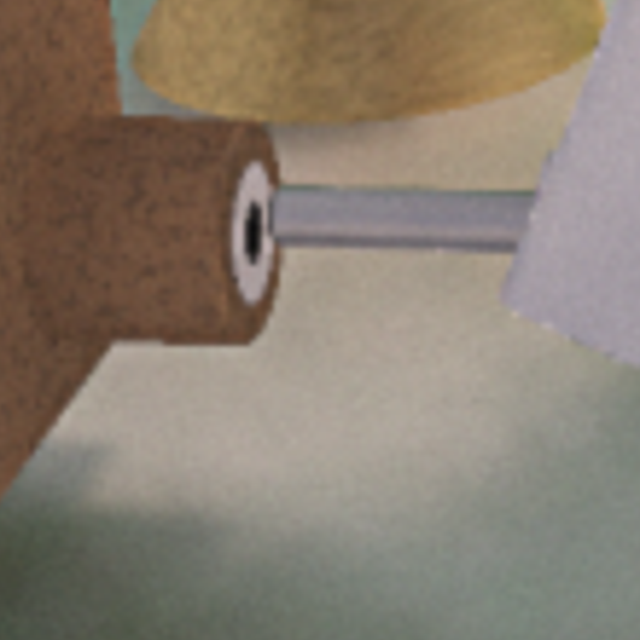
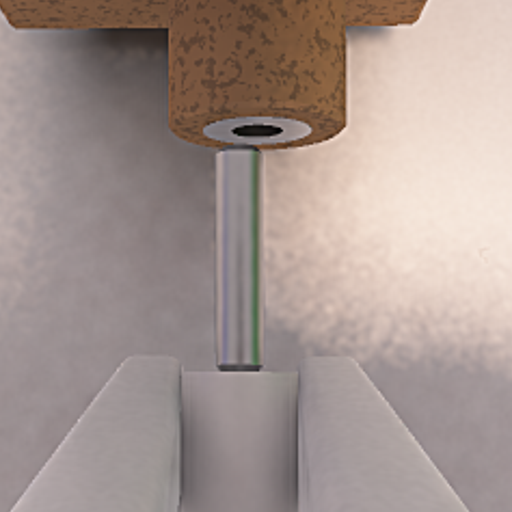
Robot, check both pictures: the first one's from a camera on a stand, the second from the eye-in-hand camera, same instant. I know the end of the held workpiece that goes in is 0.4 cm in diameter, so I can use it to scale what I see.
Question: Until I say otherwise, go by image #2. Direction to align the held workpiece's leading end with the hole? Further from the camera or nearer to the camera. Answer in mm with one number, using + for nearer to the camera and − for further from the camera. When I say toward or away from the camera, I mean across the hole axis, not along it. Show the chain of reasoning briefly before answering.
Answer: Image #2: tip at (239, 148), hole at (257, 130)
Image #1: tip at (272, 215), hole at (253, 233)
Let g be the gap along the axis, d the offset away from image #2's camera, and s the offset to the right in image #2
s ≈ -1.4 mm
In image #2 it looks 1.4 mm out along the axis: 0.97 g + 0.25 d = 1.4
In image #1 it looks -1.1 mm across the axis (down is positive): 0.92 d - 0.4 s = -1.1
Solving: g = 1.9 mm, d = -1.8 mm
Final answer: -1.8
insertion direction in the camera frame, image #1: [-0.94, -0.05, 0.34]
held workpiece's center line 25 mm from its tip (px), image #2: (239, 461)
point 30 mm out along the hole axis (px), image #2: (258, 499)
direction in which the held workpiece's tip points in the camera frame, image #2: [0.00, -1.00, 0.06]
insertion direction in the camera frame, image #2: [0.00, -1.00, 0.07]
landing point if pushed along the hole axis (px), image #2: (239, 125)
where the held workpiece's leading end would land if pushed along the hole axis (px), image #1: (244, 214)
